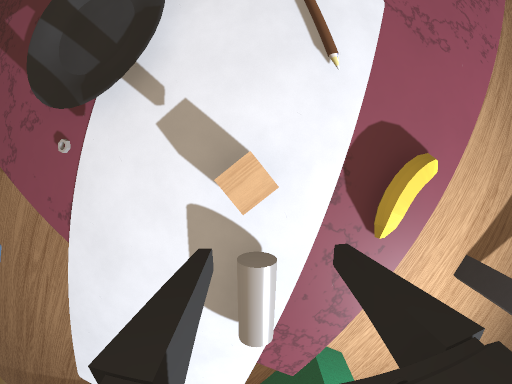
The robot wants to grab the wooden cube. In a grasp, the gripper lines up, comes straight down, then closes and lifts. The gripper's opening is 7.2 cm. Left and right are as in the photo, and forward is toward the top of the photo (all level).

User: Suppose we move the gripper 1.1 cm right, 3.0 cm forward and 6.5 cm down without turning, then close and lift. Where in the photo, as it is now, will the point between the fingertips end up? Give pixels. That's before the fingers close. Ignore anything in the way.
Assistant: [280, 191]

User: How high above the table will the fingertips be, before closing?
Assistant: 1.1 cm

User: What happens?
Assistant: A finger hits the wooden cube on the way in.
